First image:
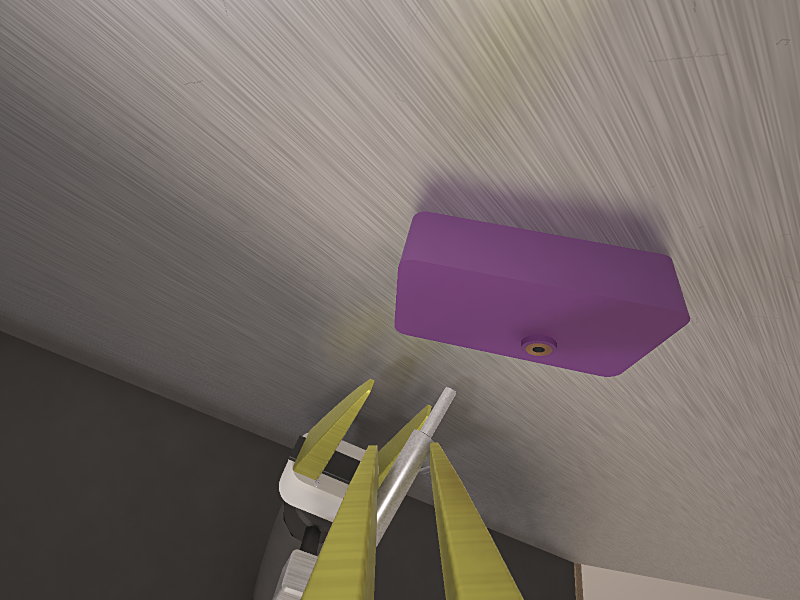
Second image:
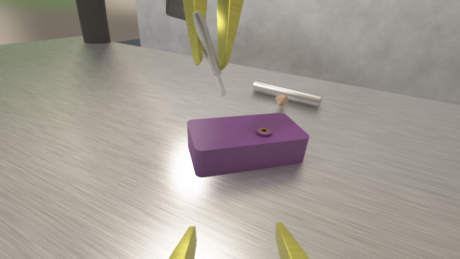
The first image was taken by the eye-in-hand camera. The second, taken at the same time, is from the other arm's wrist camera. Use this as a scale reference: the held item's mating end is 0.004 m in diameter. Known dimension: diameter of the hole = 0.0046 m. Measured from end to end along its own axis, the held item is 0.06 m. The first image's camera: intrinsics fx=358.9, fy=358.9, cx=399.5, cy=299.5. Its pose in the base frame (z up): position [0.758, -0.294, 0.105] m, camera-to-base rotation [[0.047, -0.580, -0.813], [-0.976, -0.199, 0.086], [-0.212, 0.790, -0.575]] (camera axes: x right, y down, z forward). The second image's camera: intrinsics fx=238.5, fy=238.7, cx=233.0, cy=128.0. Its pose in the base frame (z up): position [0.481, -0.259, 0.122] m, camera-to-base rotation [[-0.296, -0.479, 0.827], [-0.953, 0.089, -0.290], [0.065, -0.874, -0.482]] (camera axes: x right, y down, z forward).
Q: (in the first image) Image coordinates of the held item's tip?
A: (451, 389)

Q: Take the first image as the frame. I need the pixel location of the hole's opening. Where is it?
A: (538, 349)

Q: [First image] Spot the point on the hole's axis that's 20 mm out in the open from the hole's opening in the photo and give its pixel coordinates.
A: (539, 397)

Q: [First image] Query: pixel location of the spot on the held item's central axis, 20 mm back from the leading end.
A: (420, 442)

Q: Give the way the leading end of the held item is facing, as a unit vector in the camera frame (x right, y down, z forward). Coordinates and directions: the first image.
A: [0.54, -0.70, 0.47]

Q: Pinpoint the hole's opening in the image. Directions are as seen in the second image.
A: (263, 130)

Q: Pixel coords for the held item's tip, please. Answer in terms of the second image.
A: (223, 95)

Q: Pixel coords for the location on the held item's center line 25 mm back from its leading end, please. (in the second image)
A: (213, 64)

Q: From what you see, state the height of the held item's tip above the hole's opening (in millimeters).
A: 28.6

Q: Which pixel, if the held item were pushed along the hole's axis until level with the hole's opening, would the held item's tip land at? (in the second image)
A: (222, 128)

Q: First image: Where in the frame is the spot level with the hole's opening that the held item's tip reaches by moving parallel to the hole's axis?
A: (461, 319)

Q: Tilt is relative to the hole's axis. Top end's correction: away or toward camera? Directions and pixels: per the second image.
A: away

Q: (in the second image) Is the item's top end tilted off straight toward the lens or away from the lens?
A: Toward the lens, 10.4 degrees.

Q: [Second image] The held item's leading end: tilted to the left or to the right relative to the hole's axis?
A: right

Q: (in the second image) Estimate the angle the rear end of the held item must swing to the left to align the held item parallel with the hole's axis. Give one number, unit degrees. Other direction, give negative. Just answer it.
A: -17.8

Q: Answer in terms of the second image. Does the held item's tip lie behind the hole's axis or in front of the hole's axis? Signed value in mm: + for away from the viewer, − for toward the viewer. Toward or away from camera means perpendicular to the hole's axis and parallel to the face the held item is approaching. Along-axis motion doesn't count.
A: -2.9

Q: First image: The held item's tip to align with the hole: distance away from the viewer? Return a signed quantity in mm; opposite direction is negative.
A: 17.4

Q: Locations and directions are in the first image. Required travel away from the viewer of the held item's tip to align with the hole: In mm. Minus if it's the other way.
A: 17.4
